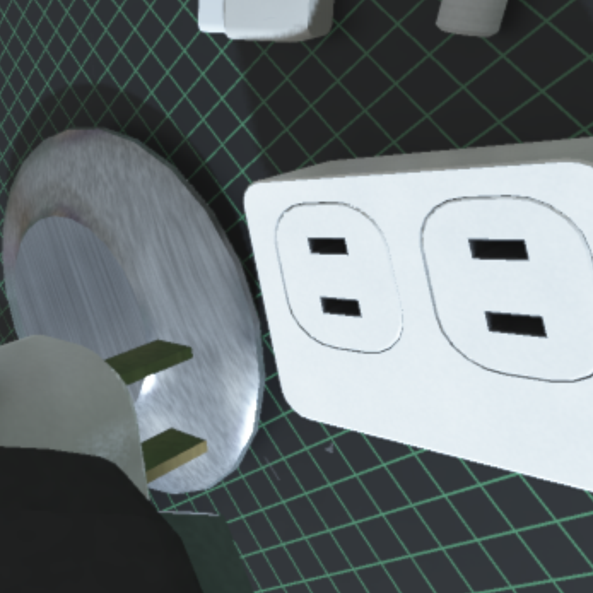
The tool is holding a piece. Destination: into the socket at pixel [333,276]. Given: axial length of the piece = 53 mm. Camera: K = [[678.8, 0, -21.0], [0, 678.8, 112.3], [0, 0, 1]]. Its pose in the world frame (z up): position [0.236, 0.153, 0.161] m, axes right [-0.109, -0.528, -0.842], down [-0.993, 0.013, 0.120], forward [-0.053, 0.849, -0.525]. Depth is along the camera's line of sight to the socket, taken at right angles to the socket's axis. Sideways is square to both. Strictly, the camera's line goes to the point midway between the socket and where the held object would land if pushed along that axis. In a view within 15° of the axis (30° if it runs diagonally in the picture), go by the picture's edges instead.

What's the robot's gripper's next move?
Shift the piece 6.6 mm up in the image and 13.4 mm away from the camera. Then slide it straight in.

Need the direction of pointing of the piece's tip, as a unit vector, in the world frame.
[-0.03, 0.00, -1.00]

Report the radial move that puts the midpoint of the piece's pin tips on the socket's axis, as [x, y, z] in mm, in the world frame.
[-1.8, 14.8, 0.0]

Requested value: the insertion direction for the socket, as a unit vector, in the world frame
[0.00, 0.00, -1.00]

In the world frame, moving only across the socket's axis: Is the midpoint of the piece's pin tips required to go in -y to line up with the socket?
no

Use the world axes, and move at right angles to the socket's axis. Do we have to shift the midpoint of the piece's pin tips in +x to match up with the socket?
no

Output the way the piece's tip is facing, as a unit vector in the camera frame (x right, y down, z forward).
[0.84, -0.10, 0.53]

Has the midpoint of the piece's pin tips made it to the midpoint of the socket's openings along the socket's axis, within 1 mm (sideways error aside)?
no

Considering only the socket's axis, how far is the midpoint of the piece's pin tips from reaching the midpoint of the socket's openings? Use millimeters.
62.4 mm

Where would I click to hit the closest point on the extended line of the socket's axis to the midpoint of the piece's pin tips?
(112, 372)

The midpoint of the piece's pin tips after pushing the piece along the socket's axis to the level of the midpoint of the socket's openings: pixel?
(408, 281)

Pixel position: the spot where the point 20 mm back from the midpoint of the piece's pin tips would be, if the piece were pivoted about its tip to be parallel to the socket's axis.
(75, 446)
